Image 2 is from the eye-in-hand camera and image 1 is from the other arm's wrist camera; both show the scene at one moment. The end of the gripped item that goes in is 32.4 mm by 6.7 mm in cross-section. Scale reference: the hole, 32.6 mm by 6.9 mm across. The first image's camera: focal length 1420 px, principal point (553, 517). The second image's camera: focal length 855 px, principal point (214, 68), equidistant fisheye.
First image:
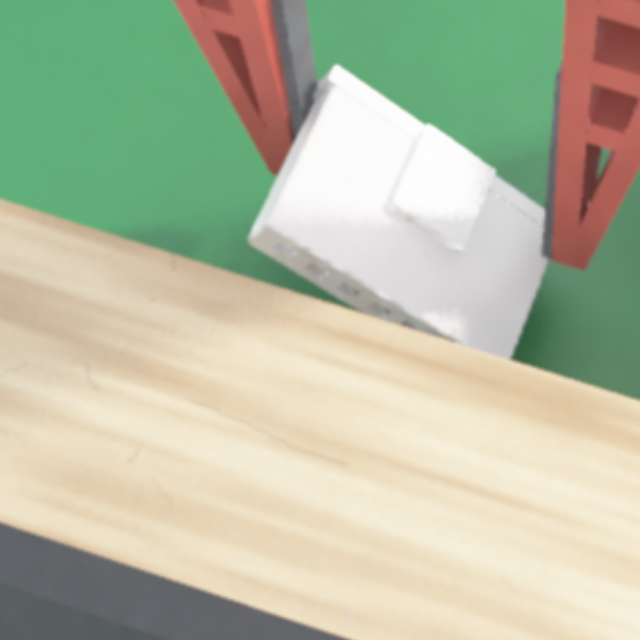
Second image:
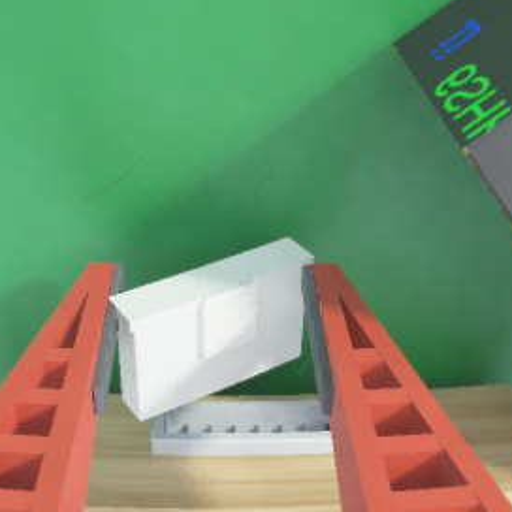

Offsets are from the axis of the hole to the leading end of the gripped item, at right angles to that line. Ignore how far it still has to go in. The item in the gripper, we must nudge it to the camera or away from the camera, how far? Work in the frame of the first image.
To the camera, 3.1 mm.

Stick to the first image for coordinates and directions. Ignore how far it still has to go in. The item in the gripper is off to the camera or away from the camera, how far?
Away from the camera, 3.1 mm.

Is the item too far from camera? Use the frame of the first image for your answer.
Yes

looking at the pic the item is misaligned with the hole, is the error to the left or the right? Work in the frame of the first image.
to the left

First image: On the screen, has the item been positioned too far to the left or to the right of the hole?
It has been positioned too far to the left.

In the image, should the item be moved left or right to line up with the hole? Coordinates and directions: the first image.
Right

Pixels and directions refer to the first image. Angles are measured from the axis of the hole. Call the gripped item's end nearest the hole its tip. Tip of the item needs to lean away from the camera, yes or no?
No

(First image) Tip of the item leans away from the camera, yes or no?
Yes
